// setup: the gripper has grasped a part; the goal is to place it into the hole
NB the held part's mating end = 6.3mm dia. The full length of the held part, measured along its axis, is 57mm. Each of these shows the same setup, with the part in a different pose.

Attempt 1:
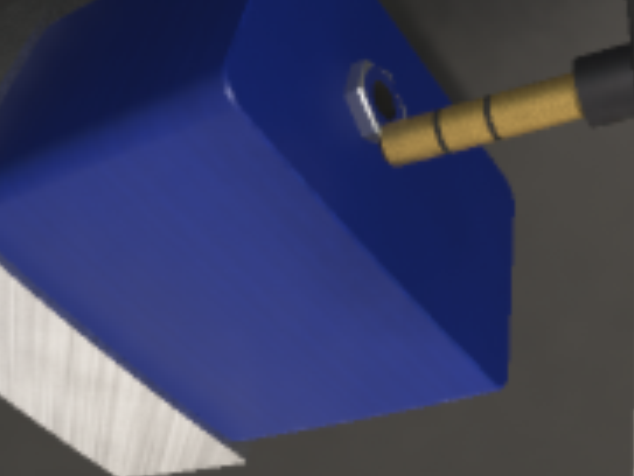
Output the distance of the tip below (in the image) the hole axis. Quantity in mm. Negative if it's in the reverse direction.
7
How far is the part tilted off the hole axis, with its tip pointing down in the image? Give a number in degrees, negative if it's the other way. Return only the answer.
-4
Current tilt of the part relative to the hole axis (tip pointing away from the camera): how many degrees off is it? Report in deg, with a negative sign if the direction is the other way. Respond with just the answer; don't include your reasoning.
-3
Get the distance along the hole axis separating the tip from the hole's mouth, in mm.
2

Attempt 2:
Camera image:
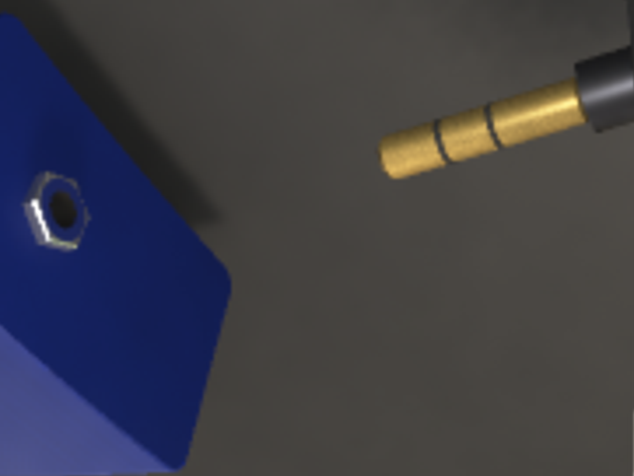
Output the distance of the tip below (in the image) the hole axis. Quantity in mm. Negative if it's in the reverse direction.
5
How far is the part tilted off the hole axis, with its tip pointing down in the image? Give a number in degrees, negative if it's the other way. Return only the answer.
2
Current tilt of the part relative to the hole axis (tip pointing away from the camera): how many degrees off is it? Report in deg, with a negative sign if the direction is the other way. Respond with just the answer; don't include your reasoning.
-3
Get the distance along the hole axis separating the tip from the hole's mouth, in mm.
60

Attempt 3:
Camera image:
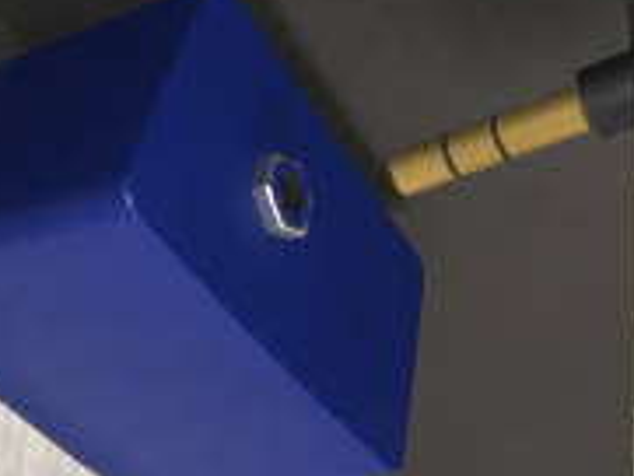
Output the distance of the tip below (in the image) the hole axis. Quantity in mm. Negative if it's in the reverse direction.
1
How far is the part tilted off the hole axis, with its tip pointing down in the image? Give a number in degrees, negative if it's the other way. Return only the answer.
5
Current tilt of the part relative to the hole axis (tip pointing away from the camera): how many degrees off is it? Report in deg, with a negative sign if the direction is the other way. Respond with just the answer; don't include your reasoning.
0
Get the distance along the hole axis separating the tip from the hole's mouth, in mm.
19

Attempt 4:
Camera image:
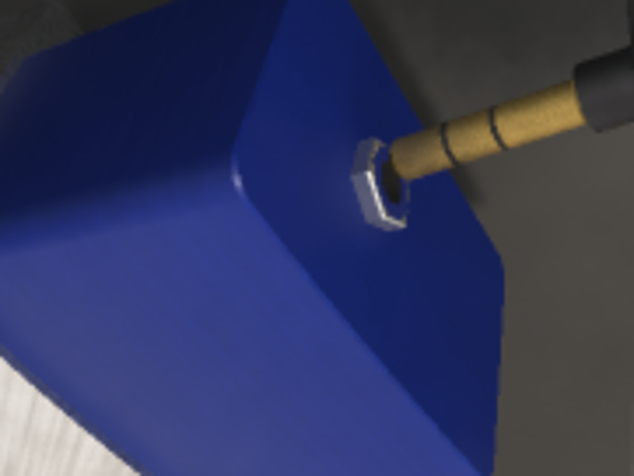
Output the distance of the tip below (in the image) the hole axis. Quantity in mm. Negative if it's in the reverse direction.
-3
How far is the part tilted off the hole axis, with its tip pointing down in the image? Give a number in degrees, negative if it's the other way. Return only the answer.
4
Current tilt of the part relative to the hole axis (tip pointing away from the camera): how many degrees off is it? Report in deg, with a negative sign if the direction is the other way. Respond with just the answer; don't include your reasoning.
3
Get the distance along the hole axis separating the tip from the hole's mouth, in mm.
0

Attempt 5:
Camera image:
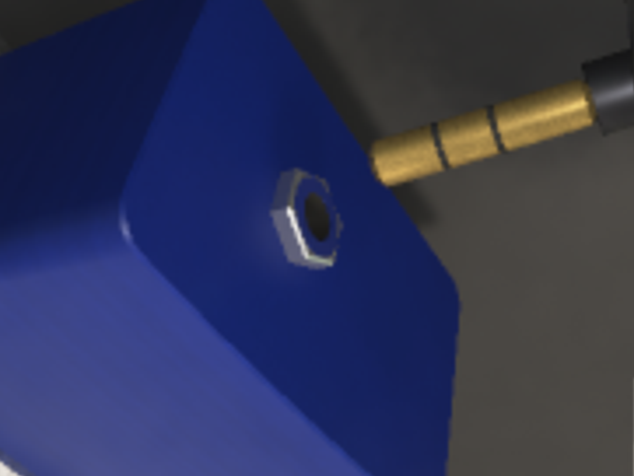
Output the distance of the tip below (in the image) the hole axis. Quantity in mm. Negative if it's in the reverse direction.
-5
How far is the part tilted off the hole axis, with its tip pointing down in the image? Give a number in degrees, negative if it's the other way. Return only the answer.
2
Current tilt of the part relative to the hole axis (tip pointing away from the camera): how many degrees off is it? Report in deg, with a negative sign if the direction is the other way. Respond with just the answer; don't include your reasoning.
-13
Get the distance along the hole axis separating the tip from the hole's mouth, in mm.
8

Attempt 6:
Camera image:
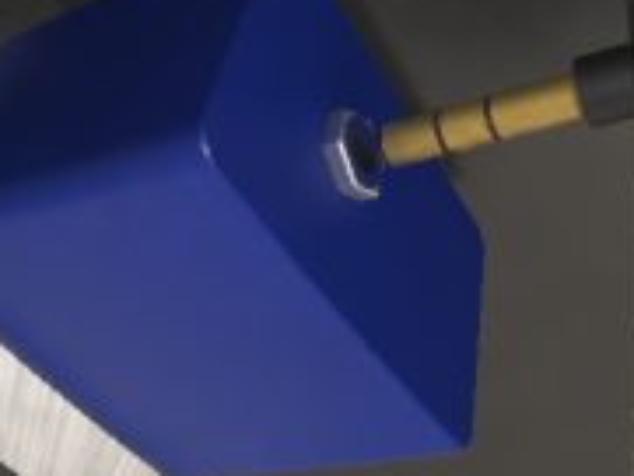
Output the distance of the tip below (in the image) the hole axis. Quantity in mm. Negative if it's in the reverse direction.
0
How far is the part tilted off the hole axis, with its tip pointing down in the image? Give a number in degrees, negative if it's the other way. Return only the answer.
0
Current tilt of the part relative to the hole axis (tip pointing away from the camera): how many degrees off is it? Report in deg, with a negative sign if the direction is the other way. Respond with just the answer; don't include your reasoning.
0
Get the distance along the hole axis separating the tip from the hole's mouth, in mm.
4
